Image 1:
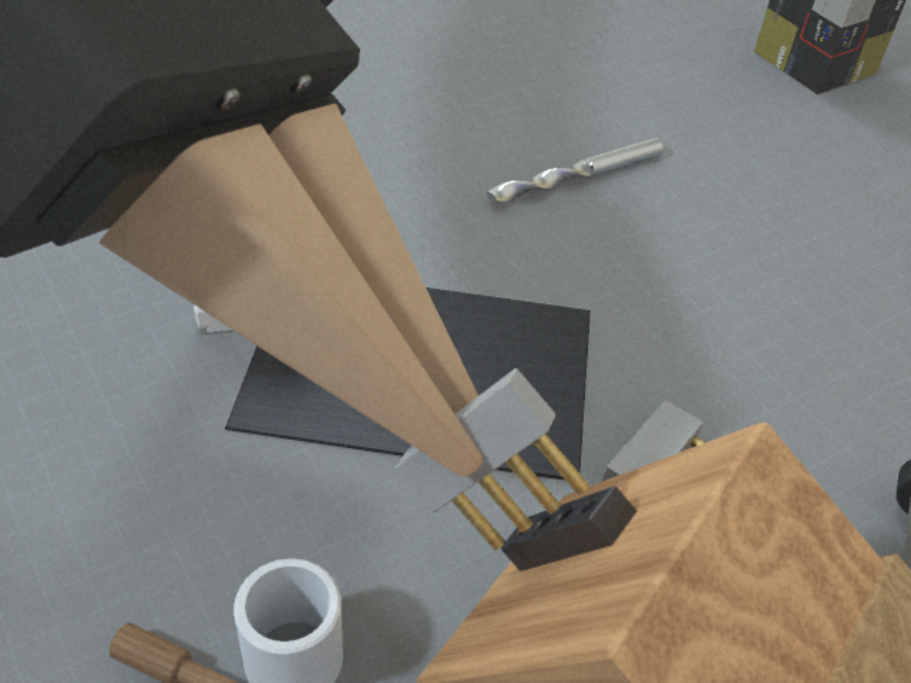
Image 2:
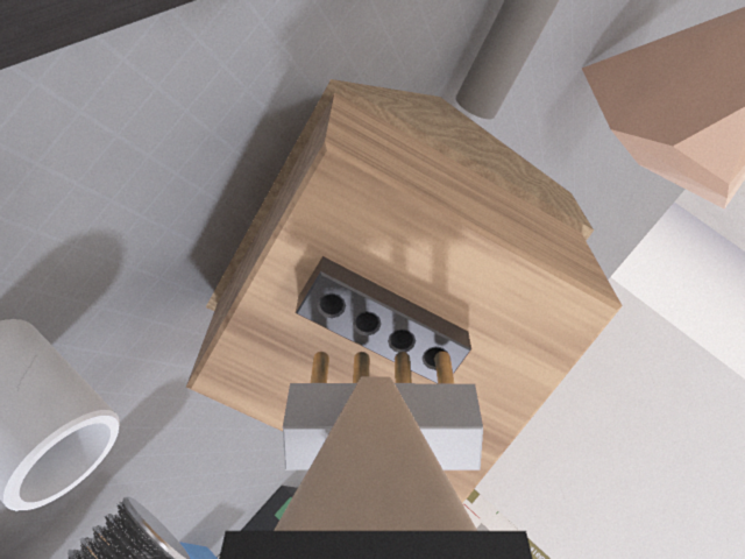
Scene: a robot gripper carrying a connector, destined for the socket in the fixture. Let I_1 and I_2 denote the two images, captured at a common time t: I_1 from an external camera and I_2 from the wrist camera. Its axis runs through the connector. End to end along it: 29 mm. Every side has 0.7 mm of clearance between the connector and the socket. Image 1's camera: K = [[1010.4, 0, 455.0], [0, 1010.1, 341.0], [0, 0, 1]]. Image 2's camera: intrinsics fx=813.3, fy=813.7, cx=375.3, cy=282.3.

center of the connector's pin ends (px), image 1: (540, 518)
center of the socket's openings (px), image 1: (554, 517)
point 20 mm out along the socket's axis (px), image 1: (495, 449)
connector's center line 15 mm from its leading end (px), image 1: (495, 465)
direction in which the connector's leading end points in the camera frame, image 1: [0.65, 0.76, 0.08]
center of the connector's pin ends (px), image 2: (382, 358)
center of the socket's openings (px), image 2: (384, 332)
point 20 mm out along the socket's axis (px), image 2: (385, 389)
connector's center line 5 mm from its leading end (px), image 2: (382, 372)
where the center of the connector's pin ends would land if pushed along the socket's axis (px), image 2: (382, 350)
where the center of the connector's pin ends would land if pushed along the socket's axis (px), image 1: (549, 528)
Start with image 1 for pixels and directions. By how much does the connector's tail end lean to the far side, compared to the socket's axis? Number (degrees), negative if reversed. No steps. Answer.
0
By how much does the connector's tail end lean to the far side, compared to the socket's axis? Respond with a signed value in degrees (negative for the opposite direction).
0
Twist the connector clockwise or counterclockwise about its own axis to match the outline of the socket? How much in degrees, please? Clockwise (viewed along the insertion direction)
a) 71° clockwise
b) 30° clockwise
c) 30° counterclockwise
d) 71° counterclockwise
b
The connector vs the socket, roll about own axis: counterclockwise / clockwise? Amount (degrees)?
counterclockwise, 30°
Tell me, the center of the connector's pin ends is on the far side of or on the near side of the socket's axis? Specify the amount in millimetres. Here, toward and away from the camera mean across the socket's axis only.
near side, 3.6 mm
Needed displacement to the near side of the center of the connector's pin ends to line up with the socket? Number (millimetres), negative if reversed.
-3.6
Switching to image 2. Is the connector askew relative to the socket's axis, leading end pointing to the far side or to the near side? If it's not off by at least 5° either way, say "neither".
neither
